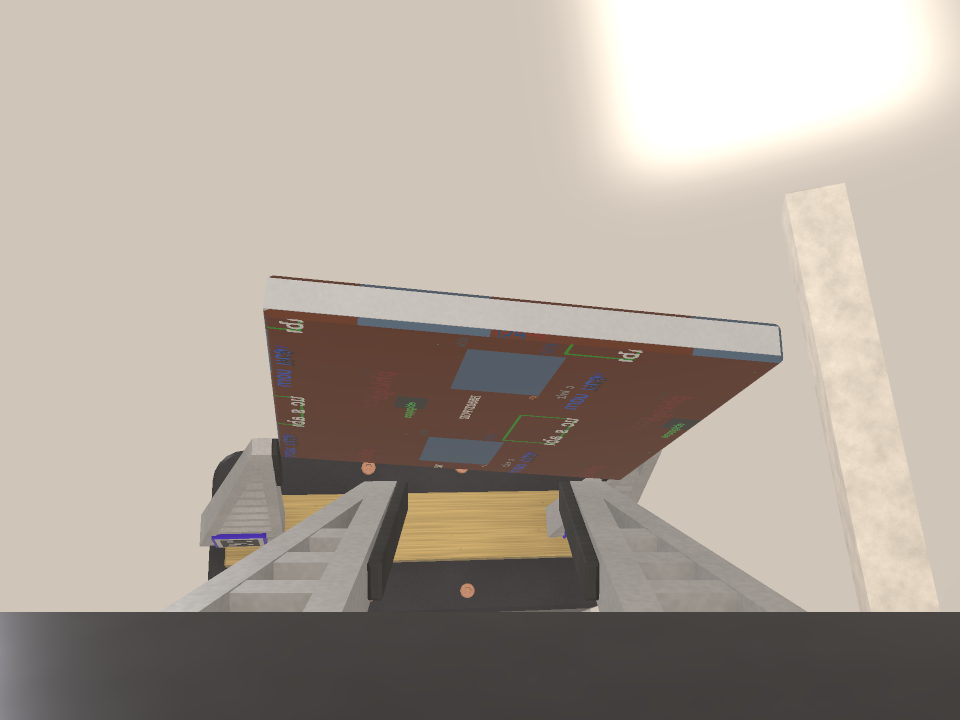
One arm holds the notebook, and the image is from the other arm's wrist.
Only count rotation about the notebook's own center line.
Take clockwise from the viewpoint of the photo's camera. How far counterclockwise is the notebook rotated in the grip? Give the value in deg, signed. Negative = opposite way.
-5
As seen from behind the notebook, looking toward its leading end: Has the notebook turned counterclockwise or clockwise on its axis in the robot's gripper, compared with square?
Counterclockwise
